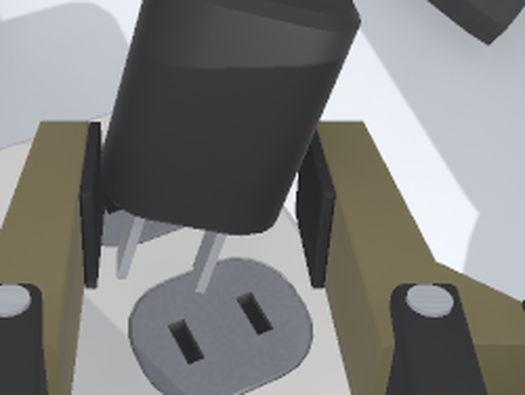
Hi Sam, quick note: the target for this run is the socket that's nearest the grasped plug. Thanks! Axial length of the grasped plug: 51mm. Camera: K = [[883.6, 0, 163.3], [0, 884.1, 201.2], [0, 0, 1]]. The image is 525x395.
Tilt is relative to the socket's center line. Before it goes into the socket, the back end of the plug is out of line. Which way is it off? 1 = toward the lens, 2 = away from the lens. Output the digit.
2
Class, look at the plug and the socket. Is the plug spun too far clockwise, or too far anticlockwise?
clockwise
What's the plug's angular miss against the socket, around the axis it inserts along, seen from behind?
25 degrees clockwise
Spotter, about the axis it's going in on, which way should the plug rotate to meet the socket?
Counterclockwise
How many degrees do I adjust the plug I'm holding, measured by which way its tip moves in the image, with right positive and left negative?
12°
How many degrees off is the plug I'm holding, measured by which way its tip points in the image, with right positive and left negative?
-12°
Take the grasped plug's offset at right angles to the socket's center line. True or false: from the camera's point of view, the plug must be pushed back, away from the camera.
False
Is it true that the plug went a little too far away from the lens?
Yes
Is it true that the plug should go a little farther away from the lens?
No
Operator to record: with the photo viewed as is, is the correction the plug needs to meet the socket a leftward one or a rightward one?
Rightward
